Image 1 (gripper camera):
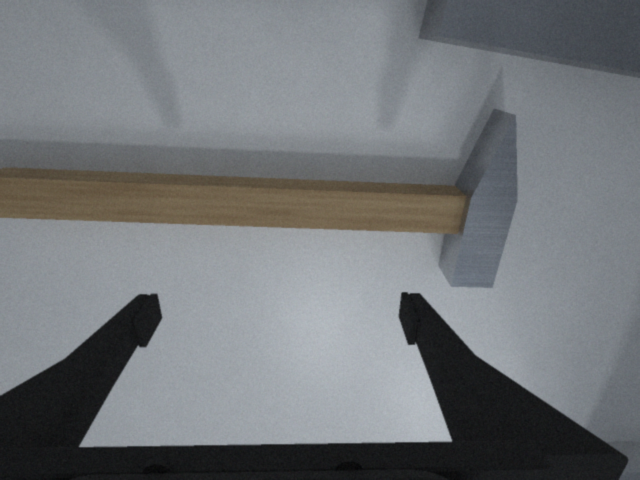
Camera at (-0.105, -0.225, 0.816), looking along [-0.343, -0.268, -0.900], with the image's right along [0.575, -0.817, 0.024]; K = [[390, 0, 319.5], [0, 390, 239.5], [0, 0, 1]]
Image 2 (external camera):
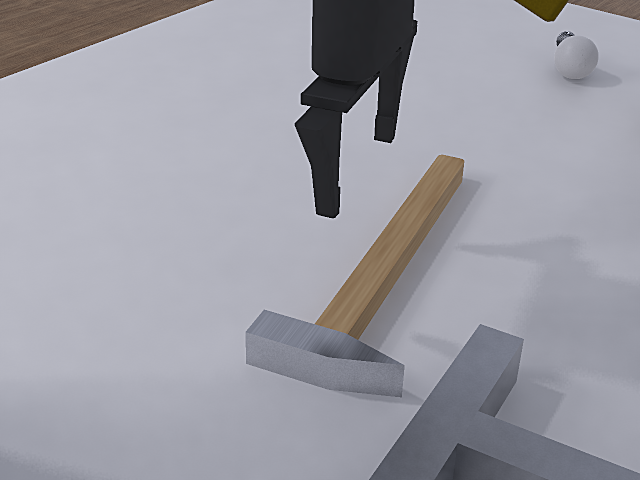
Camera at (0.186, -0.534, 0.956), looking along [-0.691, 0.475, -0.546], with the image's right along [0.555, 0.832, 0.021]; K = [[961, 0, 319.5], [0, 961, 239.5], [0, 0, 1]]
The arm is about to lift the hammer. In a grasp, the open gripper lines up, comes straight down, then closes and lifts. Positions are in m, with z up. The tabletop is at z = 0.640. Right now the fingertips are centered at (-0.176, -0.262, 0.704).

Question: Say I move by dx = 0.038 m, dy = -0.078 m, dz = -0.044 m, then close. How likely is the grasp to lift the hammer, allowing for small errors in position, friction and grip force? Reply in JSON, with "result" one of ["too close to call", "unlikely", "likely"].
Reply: {"result": "too close to call"}

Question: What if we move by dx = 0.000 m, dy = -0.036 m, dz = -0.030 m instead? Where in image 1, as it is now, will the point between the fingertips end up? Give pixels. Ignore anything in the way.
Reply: (354, 302)

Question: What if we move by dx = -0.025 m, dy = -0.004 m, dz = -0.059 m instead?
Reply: (269, 273)

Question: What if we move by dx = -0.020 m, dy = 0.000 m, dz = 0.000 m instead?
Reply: (251, 342)

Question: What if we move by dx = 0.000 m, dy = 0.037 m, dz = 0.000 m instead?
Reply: (183, 250)
